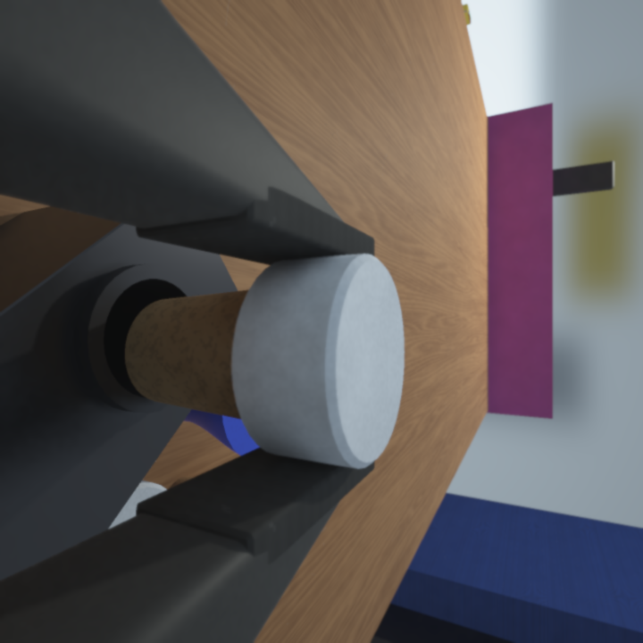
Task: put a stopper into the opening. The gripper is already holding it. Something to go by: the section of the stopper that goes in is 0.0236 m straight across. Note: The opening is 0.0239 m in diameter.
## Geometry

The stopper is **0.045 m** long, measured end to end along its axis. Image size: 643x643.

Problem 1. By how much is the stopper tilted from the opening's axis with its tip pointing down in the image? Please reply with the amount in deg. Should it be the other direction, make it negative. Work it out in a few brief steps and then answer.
Tip at (169, 350)
30 mm back along its center line: (295, 355)
If it were straight, that would be at (295, 355)
The difference has a component of 0.1 px down in the image
At about 5.81 px/mm, that's 0.1 / 5.81 = 0.0 mm
Its rear end leans asin(0.0 / 30) = 0° that way
Final answer: 0
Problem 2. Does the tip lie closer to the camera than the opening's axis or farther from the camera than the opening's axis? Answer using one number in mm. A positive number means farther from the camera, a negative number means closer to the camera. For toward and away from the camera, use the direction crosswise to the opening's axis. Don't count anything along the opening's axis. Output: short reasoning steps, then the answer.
Tip at (169, 350), opening at (157, 338)
Gap along the axis ≈ 1.0 mm
Pushed straight in, it lands at (165, 350)
Its miss has a component of 8.6 px farther from the camera
Scale that way ≈ 3.88 px/mm
Offset = 8.6 / 3.88 = 2.2 mm
Final answer: 2.2
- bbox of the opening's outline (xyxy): [103, 278, 199, 397]
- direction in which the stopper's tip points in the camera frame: [-0.89, 0.00, 0.45]
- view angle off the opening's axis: 42 deg
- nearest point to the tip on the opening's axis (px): (161, 338)
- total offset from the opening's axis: 3.3 mm
